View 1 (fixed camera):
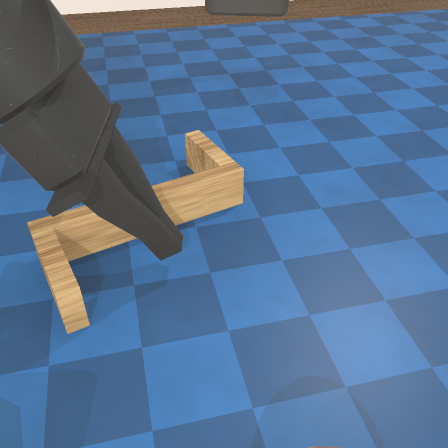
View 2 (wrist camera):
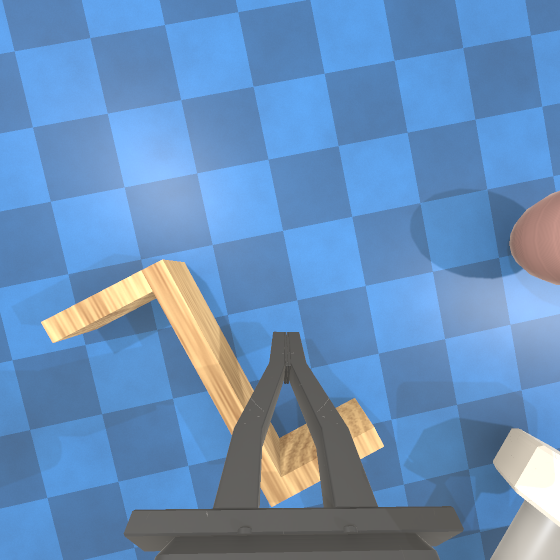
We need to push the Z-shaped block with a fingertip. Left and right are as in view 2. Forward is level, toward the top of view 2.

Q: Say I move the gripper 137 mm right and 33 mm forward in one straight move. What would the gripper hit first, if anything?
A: Nothing
